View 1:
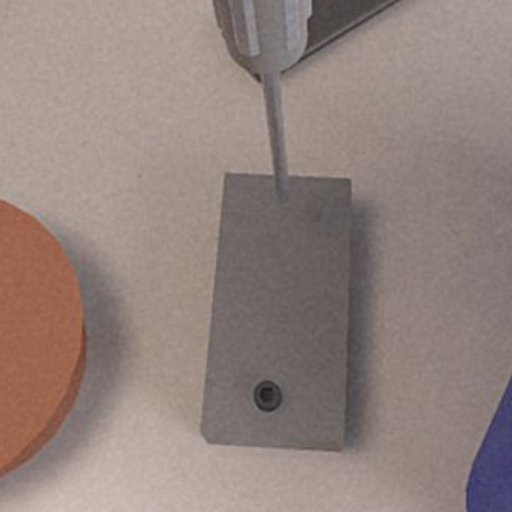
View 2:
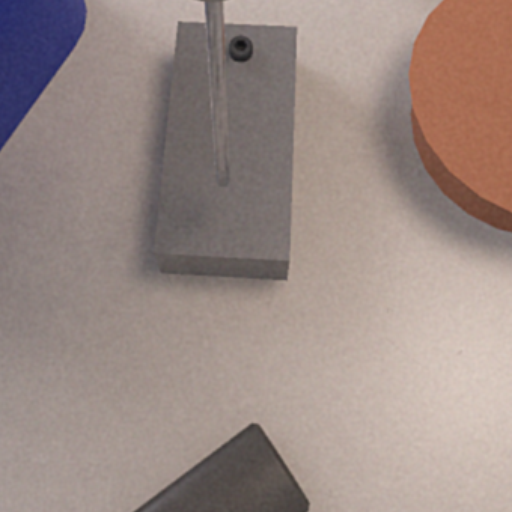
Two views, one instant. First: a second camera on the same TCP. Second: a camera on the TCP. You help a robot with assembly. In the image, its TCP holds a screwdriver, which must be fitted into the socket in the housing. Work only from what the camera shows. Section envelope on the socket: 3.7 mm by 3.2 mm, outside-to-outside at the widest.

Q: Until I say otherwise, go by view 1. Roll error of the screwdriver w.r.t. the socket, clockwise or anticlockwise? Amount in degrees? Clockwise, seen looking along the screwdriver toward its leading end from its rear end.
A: Anticlockwise, 4 deg
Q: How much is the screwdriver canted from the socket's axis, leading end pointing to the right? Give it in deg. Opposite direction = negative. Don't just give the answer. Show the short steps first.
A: Leading end at [283, 197]
50 mm back along its center line: [274, 116]
If it were straight, that would be at [277, 98]
The difference has a component of 4.4 px to the left
At about 5.42 px/mm, that's 4.4 / 5.42 = 0.8 mm
Its rear end leans asin(0.8 / 50) = 1° that way, so its leading end points to the right
Final answer: 1
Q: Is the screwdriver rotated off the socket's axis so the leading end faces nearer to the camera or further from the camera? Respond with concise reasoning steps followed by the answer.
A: If it were straight, the screwdriver would be seen about 21° from end-on
It's seen about 17° from end-on
Its rear end leans 21 - 17 = 4° nearer to the camera, so its leading end points further from the camera
Final answer: Further
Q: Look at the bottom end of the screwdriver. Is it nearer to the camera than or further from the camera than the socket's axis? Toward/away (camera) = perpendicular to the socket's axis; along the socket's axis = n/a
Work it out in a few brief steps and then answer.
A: View 1: leading end at [283, 197], socket at [267, 394]
View 2: leading end at [222, 181], socket at [240, 45]
Let g be the gap along the axis, d the offset away from view 1's camera, and s the offset to the right in view 1
s ≈ 8.9 mm
In view 1 it looks 41.7 mm out along the axis: 0.18 g + 0.98 d - 0.11 s = 41.7
In view 2 it looks -31.0 mm out along the axis: 0.46 g - 0.88 d - 0.09 s = -31.0
Solving: g = 13.1 mm, d = 41.1 mm
Final answer: Further
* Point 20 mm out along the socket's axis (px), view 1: [263, 376]
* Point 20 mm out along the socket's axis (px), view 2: [239, 7]
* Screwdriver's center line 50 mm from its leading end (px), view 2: [217, 72]
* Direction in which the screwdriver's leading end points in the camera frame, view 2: [0.01, 0.55, 0.84]
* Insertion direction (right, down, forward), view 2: [0.02, 0.49, 0.87]
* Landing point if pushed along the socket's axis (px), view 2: [224, 200]
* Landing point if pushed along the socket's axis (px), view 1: [284, 217]
